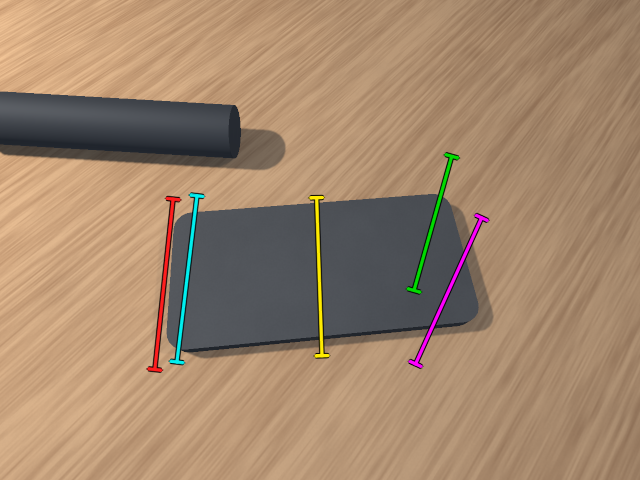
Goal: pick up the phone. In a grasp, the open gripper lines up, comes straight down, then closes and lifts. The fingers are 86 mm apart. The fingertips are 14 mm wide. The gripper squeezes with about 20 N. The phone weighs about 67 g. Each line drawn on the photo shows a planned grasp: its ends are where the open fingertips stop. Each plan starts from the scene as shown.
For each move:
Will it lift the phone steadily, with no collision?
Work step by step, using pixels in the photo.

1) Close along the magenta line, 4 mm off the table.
Open fingertips: (415, 363) and (481, 217)
Way in: clear.
The fingers overlap it by 4 mm from their tips.
They meet a corner or a slope.
That's too steep for friction to hold.
Answer: No

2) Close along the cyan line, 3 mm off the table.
Open fingertips: (196, 195) and (176, 361)
Way in: clear.
The fingers overlap it by 5 mm from their tips.
Width at the pads: 68 mm
Once gripped, the pads press on it head-on.
Weight: about 67 g
Center of mass: (320, 267), 66 mm horizontally from the middle of where it's gripped
The pads can hold that.
Answer: Yes
